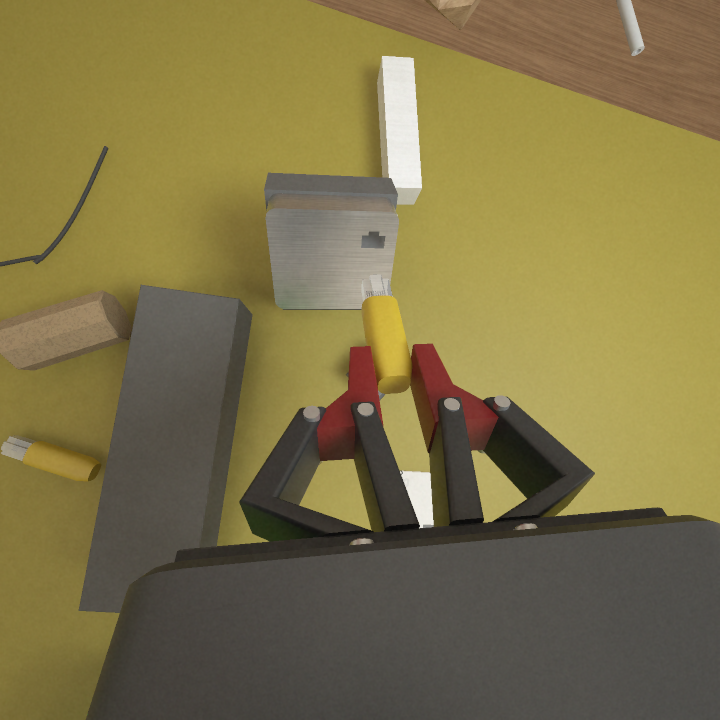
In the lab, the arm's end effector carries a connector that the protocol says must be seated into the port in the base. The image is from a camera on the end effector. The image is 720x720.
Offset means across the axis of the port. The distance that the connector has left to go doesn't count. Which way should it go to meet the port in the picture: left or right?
Right
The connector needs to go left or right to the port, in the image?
Right
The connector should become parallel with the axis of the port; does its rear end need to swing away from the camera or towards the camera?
Towards
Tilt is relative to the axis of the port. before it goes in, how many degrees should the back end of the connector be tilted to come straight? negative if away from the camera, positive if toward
+5°
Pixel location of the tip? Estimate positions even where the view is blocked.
[374, 284]
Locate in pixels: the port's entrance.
[373, 242]
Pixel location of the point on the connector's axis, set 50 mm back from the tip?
[392, 374]
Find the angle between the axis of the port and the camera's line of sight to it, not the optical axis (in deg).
29 deg
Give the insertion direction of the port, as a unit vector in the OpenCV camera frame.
[-0.10, -0.70, 0.70]
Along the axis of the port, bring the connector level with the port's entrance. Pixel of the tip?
[366, 243]
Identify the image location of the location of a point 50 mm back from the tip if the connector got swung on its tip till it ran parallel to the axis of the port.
[391, 366]
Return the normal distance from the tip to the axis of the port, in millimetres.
3.7 mm
